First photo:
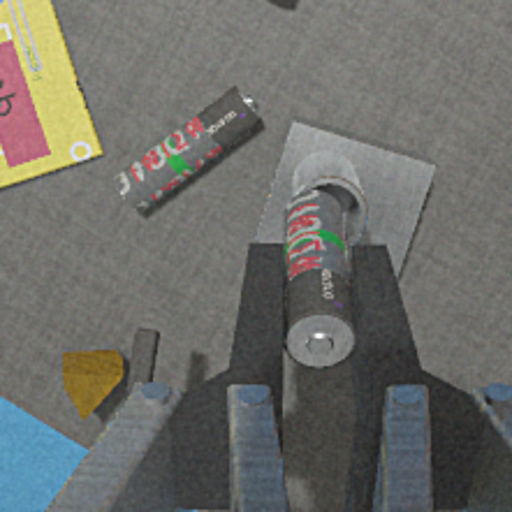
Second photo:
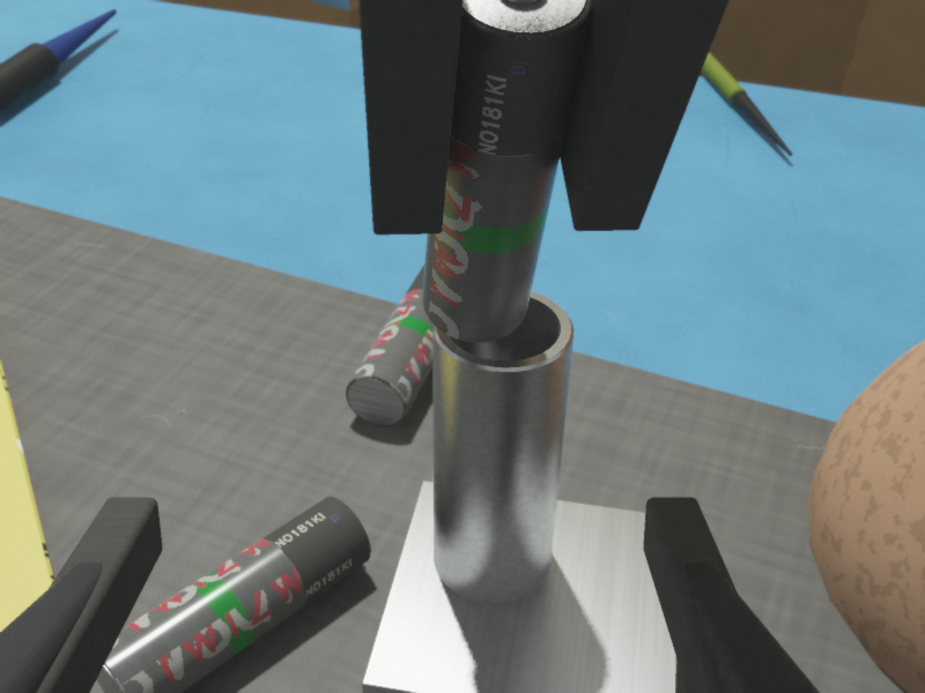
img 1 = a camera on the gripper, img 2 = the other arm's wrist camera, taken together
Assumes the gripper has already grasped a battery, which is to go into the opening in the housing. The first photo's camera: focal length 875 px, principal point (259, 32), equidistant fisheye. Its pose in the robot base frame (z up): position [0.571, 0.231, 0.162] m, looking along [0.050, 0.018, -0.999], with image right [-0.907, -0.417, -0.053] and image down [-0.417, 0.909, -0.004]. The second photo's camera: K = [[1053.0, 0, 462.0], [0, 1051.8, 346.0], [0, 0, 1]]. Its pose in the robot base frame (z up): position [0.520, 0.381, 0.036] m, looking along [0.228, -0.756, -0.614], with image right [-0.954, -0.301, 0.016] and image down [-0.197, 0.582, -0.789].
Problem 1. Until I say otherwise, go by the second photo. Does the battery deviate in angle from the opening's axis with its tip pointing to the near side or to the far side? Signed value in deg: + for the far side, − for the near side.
17

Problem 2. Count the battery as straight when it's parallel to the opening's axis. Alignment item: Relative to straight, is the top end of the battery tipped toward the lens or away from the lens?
The top end is tipped 17° toward the lens.

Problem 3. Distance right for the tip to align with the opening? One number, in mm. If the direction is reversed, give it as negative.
4

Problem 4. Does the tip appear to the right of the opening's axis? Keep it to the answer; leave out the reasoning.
No

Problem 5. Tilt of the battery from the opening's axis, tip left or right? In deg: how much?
4 degrees left

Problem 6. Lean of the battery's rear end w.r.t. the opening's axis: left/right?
Right
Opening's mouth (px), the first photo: (329, 214)
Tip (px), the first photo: (313, 215)
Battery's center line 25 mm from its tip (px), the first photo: (316, 271)
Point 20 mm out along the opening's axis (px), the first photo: (331, 232)
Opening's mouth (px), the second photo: (503, 325)
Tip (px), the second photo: (475, 301)
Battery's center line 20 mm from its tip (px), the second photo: (489, 200)
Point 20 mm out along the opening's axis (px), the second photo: (509, 198)
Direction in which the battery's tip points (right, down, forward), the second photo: [-0.08, 0.57, 0.82]
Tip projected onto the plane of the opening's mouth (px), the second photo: (474, 324)
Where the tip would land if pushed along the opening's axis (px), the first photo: (313, 212)

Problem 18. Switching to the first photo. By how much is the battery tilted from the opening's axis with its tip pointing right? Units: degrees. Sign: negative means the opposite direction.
-1

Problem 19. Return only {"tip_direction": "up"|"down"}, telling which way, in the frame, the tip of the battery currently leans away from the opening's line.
{"tip_direction": "up"}

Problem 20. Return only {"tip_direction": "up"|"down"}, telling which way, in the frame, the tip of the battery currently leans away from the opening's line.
{"tip_direction": "up"}
